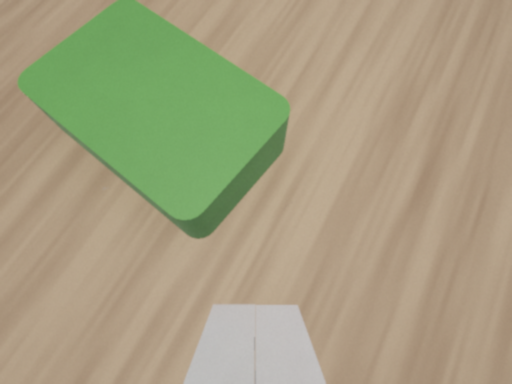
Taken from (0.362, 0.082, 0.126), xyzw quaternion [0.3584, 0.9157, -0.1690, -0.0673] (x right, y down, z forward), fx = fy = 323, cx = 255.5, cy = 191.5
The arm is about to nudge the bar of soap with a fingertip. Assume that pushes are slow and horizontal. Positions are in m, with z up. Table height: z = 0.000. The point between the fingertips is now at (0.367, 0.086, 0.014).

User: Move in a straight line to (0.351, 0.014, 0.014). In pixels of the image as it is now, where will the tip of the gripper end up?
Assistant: (159, 157)

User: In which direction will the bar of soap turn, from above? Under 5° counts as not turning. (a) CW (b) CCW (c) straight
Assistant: a

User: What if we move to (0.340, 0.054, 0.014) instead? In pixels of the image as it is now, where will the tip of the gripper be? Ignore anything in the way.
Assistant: (248, 212)
